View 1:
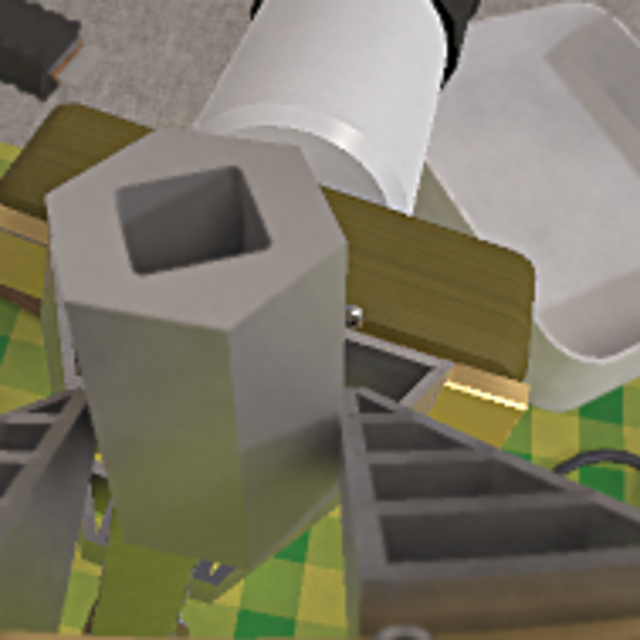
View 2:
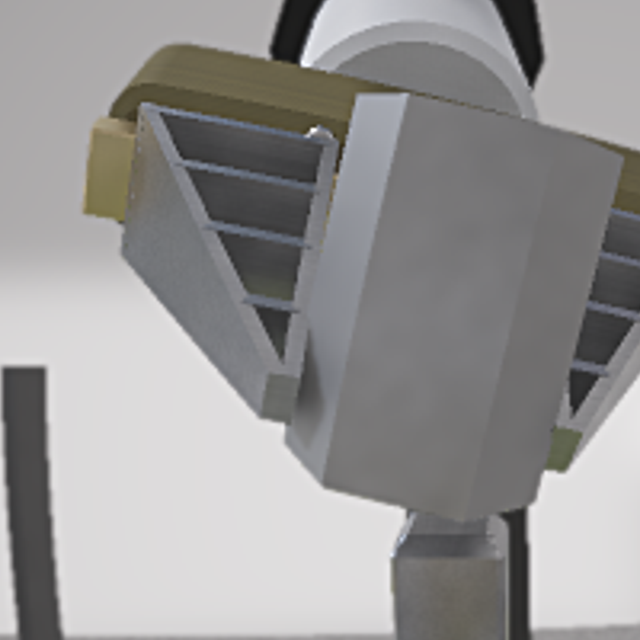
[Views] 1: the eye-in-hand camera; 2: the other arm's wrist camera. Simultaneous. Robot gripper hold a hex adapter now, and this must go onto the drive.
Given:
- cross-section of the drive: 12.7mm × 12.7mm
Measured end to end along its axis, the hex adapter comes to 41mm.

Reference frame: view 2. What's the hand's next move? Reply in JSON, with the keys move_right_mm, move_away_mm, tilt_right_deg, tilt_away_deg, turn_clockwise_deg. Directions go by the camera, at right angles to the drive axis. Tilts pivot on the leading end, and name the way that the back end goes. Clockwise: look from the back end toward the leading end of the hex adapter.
{"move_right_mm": 4.7, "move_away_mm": -2.9, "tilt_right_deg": -14, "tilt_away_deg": 1, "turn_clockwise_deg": 30}

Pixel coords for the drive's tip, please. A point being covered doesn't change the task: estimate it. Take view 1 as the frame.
(179, 462)

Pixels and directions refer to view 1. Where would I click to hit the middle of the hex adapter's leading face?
(218, 469)

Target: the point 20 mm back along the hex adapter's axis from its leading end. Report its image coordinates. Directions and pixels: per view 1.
(205, 362)

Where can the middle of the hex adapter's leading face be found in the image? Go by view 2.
(407, 475)

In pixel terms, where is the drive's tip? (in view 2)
(450, 522)

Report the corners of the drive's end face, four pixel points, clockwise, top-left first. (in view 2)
(410, 509), (498, 509), (494, 537), (398, 537)

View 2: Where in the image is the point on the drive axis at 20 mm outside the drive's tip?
(446, 347)

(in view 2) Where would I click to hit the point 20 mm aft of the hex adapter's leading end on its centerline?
(446, 305)

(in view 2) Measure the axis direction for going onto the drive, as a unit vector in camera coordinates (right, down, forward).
[0.00, 0.97, 0.24]

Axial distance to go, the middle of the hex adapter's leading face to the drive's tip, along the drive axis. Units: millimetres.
4.9 mm

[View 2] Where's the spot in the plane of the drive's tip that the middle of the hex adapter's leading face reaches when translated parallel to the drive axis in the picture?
(409, 516)

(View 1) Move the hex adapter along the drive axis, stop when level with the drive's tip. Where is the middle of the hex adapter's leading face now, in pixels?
(211, 489)
